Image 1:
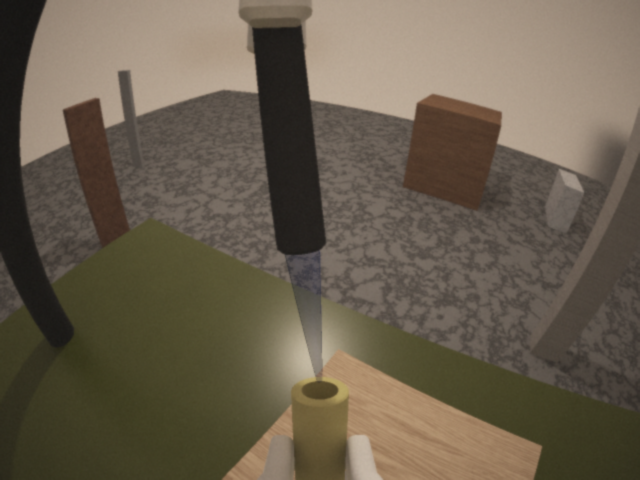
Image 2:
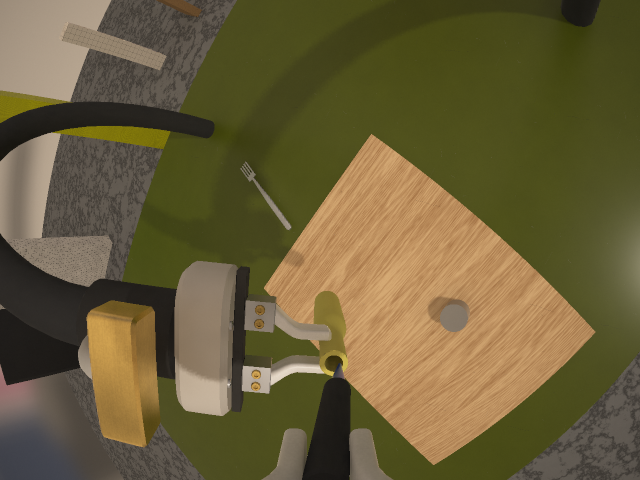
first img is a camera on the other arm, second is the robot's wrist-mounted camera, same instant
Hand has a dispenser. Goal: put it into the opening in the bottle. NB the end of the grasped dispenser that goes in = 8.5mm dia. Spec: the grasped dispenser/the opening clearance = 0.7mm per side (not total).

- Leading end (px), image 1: [319, 380]
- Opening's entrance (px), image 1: [319, 389]
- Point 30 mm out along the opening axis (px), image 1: [319, 280]
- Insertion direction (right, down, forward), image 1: [0.00, 1.00, 0.10]
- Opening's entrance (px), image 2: [333, 363]
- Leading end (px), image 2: [339, 364]
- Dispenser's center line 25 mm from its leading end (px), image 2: [338, 379]
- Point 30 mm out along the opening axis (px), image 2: [336, 389]
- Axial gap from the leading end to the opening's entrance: 1.1 mm
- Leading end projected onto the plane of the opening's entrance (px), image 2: [339, 363]
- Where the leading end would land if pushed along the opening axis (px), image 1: [319, 384]
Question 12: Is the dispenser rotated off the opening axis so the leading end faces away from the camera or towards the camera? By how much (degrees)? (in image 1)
6.1° away
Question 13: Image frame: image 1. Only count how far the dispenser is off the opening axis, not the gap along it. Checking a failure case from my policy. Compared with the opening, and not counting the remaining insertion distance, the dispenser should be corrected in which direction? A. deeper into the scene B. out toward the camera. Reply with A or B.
B
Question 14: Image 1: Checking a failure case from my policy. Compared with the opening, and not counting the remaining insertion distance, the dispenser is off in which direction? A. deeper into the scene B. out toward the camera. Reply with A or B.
A
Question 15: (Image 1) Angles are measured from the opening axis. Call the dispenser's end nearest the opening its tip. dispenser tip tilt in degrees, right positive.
6.3
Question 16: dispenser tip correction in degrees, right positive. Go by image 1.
-6.3
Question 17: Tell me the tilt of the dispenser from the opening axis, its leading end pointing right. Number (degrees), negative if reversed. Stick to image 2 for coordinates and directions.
4.4
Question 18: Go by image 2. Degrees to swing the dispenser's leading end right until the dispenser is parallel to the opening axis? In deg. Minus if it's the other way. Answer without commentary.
-4.4
